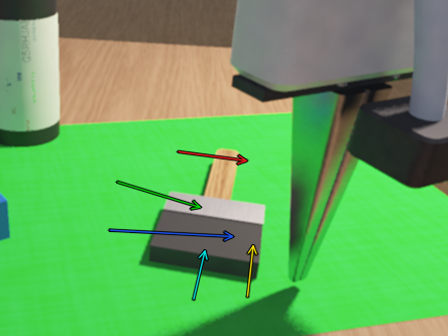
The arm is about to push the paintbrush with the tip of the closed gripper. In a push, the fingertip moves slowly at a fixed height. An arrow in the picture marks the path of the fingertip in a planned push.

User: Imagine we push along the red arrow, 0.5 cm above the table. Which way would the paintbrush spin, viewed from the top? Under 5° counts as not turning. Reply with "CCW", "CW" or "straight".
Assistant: CW
